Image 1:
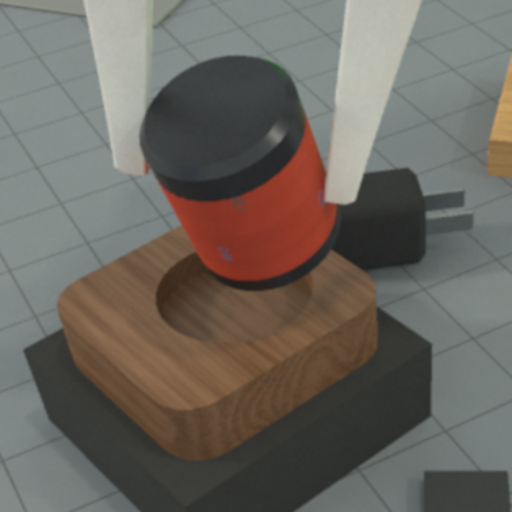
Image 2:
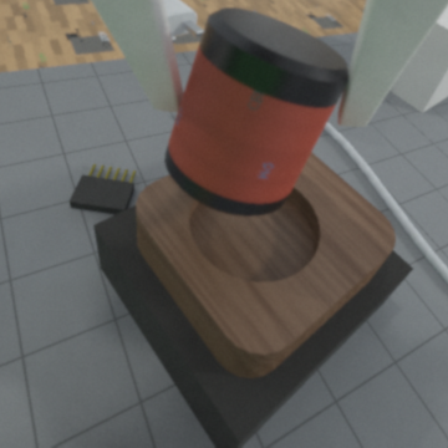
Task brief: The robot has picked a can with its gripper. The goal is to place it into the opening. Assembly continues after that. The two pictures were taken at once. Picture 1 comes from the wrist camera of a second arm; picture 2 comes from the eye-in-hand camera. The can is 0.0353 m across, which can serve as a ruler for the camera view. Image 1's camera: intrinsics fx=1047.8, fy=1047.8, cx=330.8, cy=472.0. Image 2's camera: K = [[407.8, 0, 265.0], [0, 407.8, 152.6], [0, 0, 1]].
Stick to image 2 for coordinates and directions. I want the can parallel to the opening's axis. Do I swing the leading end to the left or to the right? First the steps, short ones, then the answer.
Leading end at (226, 176)
30 mm back along its center line: (266, 80)
If it were straight, that would be at (243, 88)
The difference has a component of 19.3 px to the right
At about 4.29 px/mm, that's 19.3 / 4.29 = 4.5 mm
Its tail end leans asin(4.5 / 30) = 9° that way, so its leading end points to the left
Answer: Right
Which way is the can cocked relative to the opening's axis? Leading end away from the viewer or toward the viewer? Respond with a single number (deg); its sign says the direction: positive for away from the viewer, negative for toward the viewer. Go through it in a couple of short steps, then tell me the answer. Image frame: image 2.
If it were straight, the can would be seen about 42° from end-on
It's seen about 57° from end-on
Its tail end leans 57 - 42 = 15° away from the viewer, so its leading end points toward the viewer
Answer: -15
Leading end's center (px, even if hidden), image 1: (271, 237)
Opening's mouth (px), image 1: (234, 289)
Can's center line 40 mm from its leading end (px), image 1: (216, 113)
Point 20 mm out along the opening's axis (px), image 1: (223, 224)
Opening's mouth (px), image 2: (256, 220)
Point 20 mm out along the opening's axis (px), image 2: (269, 177)
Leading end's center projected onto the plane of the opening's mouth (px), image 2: (219, 213)
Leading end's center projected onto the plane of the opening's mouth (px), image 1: (278, 291)
